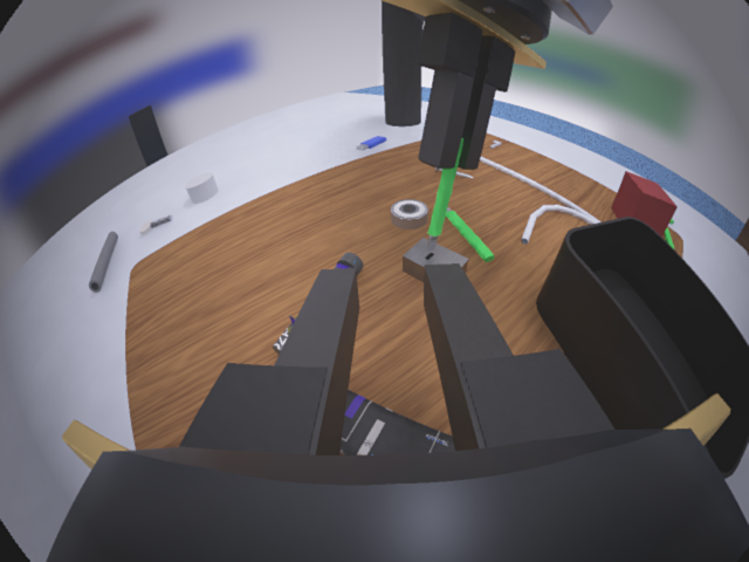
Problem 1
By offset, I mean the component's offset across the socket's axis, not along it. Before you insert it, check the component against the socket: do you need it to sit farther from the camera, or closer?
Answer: Closer
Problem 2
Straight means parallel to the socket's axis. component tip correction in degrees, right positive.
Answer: 9
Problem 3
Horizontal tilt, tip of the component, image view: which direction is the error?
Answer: Left
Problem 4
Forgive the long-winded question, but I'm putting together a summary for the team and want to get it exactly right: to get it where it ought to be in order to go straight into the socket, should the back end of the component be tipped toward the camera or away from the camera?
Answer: Toward
